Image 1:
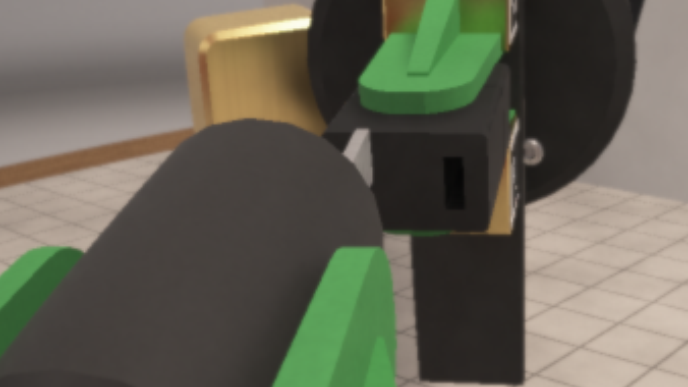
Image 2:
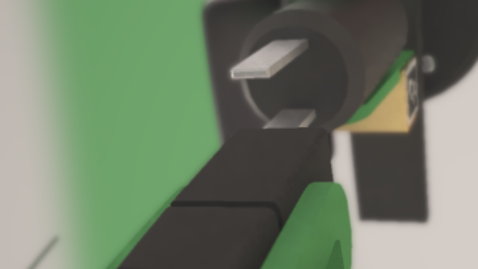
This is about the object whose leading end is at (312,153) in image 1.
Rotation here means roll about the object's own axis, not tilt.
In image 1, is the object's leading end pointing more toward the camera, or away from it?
Away
